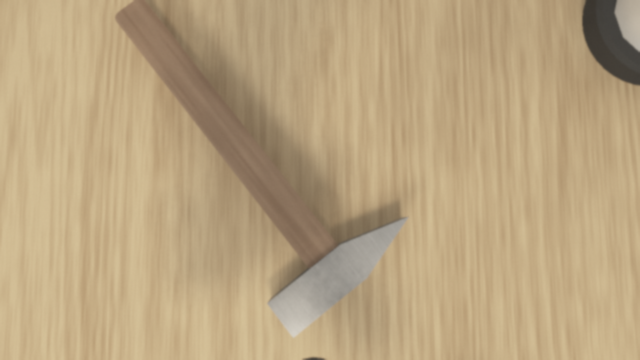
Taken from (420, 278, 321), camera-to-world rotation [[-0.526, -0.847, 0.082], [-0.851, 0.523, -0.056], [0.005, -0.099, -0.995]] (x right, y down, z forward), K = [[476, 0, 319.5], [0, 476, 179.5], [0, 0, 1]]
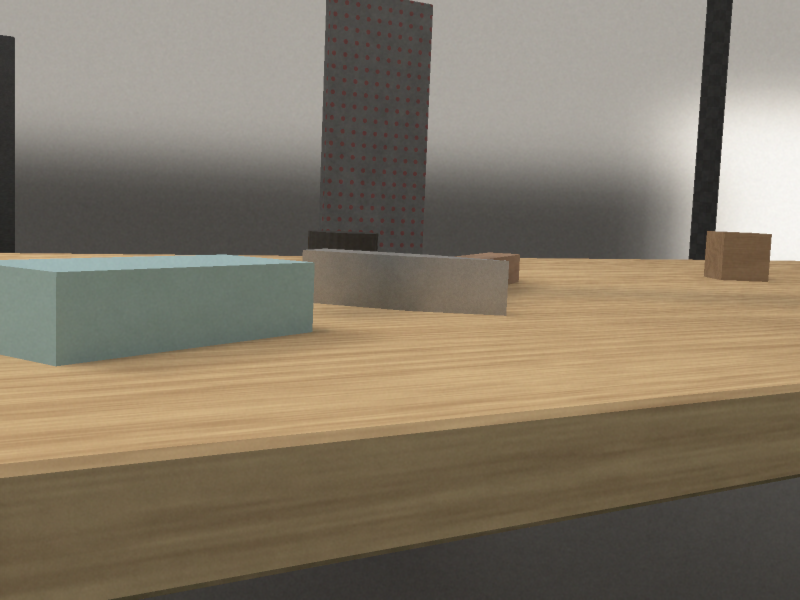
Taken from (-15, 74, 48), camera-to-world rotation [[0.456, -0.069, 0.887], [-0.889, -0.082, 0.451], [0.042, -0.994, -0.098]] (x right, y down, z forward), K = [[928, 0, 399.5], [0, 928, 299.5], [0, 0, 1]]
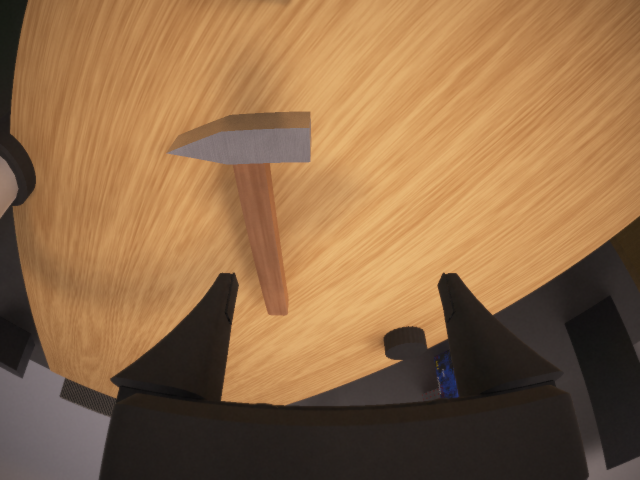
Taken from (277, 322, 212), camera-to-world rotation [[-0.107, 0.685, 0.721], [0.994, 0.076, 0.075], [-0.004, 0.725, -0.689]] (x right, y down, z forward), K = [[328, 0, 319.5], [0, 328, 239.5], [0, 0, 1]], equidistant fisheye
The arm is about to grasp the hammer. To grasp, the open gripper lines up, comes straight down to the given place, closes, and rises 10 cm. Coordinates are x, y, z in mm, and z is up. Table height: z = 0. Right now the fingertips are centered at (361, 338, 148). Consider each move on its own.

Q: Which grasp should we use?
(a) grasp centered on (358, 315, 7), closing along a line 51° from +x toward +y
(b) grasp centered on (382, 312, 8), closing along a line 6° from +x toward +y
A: (b)

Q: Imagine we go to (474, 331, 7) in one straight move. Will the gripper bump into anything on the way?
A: Yes
